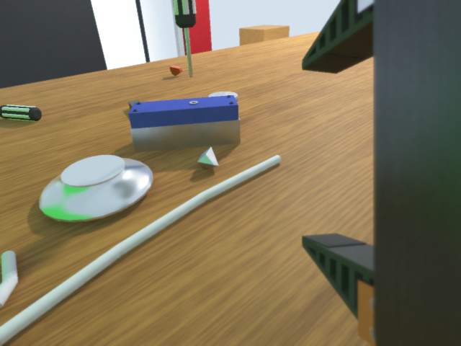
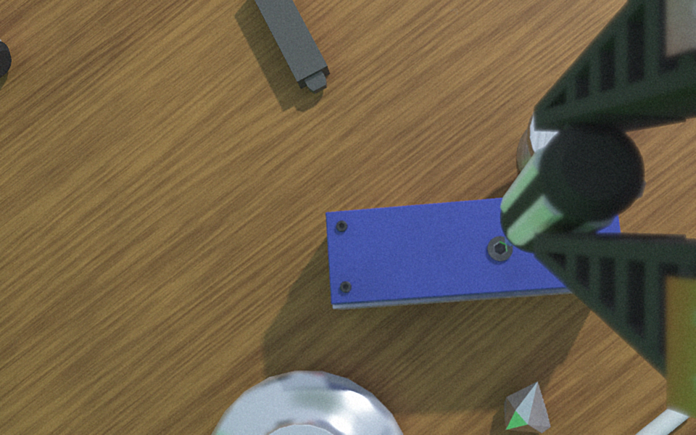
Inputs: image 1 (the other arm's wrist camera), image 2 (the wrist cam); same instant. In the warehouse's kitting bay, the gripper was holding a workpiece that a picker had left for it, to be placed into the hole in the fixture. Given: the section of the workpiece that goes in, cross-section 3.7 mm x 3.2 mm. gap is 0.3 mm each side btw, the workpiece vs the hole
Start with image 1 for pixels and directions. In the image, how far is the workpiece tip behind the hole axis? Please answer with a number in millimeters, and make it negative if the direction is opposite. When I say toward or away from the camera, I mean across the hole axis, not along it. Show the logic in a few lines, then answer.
Tip at (191, 76), hole at (193, 102)
Gap along the axis ≈ 23.6 mm
Pushed straight in, it lands at (193, 102)
Its miss has a component of 0.0 px toward the viewer
Scale that way ≈ 0.32 px/mm
Offset = 0.0 / 0.32 = 0.0 mm
Answer: 0.0
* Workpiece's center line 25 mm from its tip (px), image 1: (188, 47)
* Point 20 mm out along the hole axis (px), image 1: (191, 80)
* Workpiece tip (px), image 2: (510, 240)
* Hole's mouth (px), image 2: (500, 248)
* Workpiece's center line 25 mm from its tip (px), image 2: (523, 229)
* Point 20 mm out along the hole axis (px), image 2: (508, 241)
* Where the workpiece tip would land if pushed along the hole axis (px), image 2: (500, 248)
